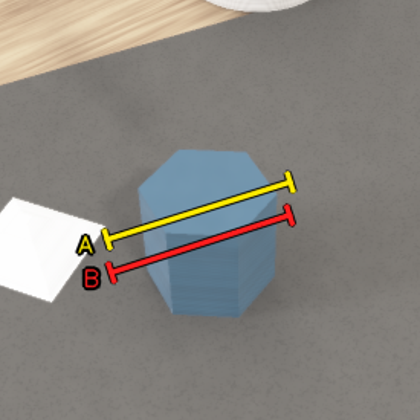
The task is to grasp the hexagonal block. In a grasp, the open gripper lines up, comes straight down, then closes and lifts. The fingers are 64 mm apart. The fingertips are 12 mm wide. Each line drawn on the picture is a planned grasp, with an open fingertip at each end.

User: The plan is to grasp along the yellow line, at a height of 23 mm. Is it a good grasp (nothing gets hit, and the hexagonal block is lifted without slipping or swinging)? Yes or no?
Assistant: Yes
